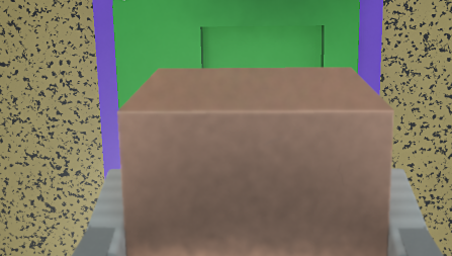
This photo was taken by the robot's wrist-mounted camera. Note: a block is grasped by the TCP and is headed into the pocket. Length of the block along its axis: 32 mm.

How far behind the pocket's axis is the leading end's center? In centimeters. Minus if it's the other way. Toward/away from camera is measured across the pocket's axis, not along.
0.05
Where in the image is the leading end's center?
[254, 158]
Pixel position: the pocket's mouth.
[262, 86]
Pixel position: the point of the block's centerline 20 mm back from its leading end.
[255, 201]
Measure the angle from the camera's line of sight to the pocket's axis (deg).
16
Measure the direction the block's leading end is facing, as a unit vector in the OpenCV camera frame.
[0.03, -0.15, 0.99]
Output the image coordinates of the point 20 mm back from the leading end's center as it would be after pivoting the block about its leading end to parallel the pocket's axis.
[255, 201]
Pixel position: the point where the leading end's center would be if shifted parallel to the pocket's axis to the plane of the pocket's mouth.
[254, 87]
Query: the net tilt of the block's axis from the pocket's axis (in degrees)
0
